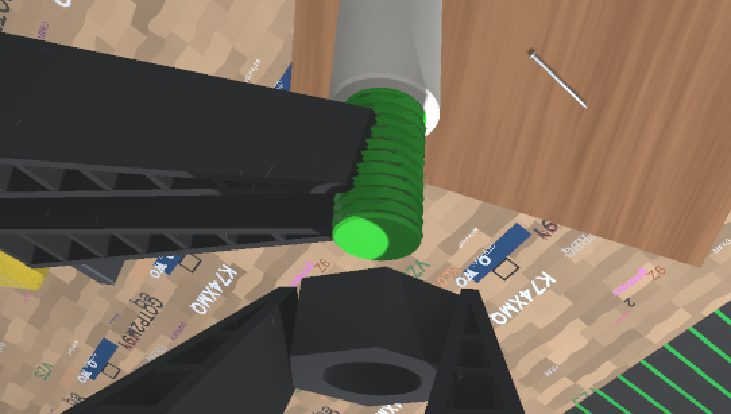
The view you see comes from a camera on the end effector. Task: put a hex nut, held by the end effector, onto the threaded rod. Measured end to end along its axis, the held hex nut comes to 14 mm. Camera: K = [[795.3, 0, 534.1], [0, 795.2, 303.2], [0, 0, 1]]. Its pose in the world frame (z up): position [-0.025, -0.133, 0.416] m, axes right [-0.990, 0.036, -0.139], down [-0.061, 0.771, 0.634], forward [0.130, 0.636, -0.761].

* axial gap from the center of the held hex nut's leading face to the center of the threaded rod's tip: 11.3 mm
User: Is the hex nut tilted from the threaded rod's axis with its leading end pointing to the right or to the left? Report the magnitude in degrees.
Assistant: right, 2°
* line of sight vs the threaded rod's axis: 59°
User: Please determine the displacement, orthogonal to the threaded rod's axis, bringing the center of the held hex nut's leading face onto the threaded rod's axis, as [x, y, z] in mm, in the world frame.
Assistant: [0.4, -2.3, 1.1]
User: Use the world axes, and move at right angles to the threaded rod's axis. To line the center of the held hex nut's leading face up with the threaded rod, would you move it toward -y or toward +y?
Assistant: -y
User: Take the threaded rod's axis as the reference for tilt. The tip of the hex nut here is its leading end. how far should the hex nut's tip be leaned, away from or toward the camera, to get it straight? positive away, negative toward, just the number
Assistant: +2°
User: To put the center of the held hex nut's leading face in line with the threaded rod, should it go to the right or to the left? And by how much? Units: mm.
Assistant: left, 1.1 mm
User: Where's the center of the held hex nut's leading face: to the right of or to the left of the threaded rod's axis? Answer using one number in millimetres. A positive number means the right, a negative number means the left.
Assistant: 1.1
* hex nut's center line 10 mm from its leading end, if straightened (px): (377, 358)
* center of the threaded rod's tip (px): (377, 240)
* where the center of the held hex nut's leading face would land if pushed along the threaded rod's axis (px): (383, 247)
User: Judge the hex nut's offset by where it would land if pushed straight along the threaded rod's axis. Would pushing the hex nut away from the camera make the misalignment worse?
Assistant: Yes
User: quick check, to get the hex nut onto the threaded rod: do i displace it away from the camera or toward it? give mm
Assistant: toward the camera, 2.4 mm
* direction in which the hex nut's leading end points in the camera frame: [0.01, -0.91, 0.42]
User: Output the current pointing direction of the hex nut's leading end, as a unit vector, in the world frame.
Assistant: [0.10, -0.43, -0.90]
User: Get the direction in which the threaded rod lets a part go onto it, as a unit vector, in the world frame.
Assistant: [0.15, -0.41, -0.90]
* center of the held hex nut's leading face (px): (380, 304)
